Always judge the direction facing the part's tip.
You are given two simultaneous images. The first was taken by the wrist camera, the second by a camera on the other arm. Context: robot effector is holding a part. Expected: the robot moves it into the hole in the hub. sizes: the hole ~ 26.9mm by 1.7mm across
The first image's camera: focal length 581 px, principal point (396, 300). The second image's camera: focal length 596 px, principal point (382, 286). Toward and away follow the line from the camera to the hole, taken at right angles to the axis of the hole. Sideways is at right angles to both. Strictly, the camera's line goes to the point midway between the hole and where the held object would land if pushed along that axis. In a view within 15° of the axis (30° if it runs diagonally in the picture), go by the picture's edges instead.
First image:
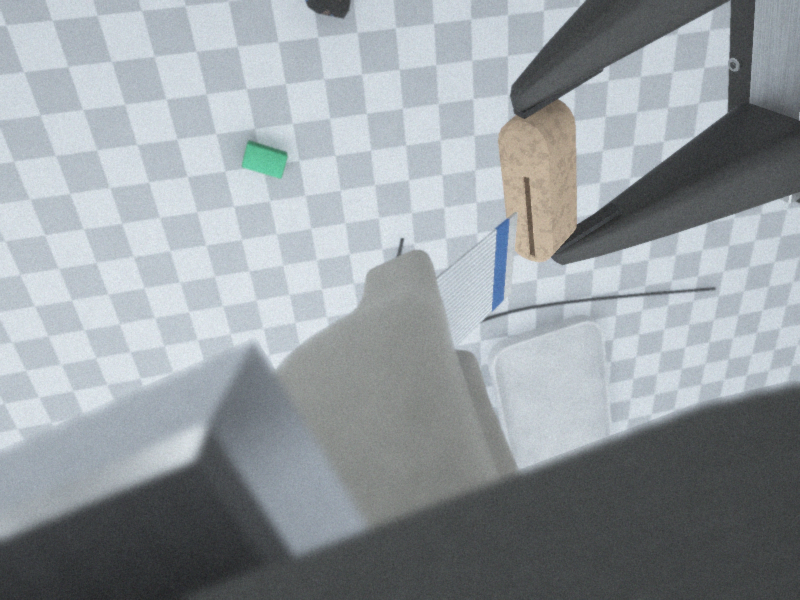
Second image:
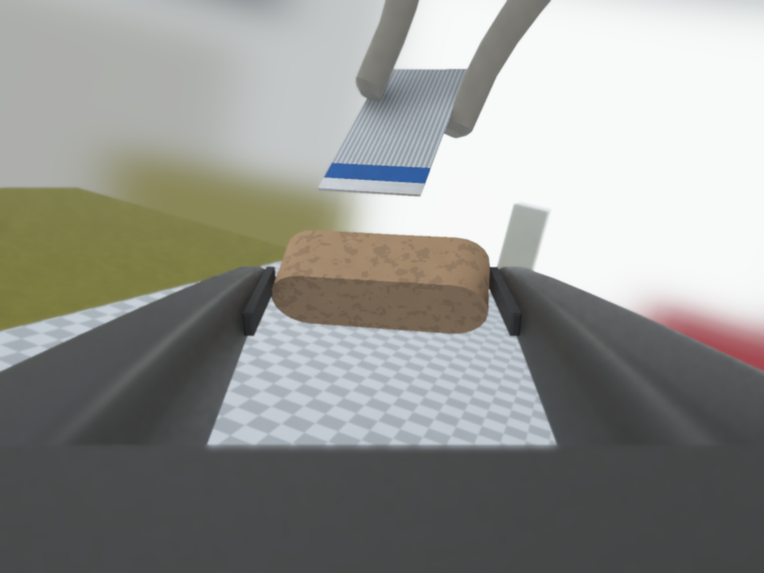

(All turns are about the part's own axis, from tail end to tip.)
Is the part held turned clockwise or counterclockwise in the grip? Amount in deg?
counterclockwise, 28°
